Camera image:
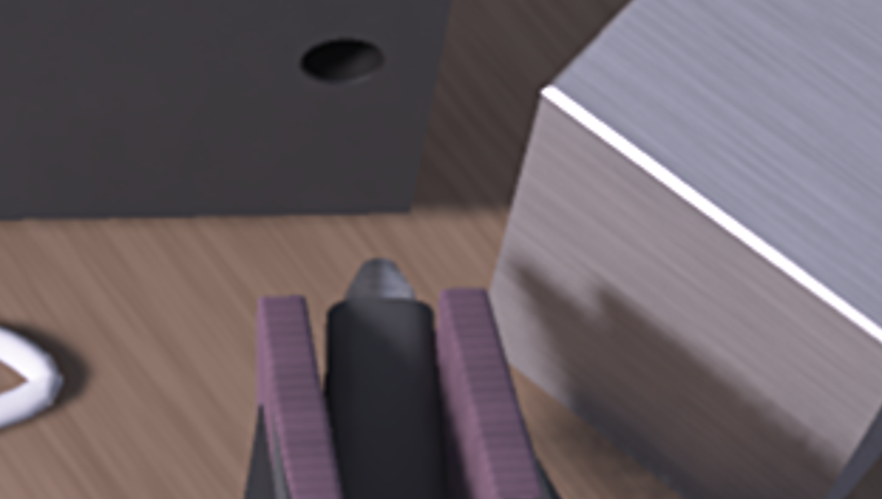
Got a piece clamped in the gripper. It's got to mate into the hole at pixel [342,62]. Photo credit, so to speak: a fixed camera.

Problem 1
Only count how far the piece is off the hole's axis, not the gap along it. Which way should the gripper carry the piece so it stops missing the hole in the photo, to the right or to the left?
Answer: It should carry it to the left.

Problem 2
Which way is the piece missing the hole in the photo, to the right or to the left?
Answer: It's missing it to the right.

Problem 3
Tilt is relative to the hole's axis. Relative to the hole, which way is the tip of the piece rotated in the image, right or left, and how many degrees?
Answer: Right, 2 degrees

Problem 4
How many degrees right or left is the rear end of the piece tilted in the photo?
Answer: 2° left.

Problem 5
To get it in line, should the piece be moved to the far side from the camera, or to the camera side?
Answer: To the camera side, 10.5 mm.
